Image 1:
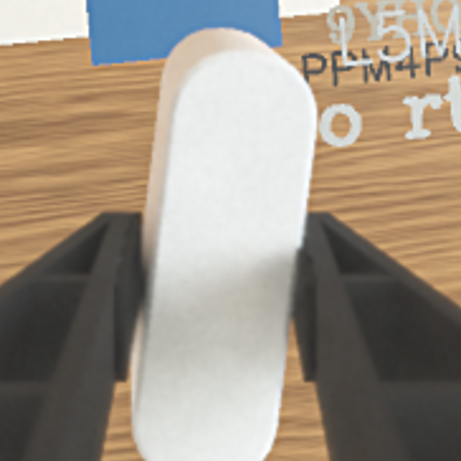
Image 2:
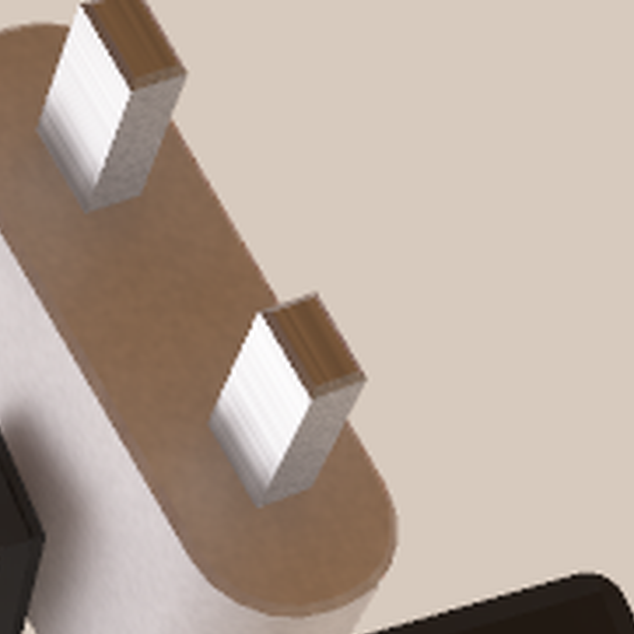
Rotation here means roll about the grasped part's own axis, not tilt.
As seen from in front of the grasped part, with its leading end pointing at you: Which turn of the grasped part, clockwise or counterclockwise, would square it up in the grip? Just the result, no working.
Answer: Clockwise
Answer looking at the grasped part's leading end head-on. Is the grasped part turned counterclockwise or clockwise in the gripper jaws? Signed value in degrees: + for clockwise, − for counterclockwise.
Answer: -7.1
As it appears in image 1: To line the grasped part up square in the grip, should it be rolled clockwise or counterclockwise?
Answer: Counterclockwise
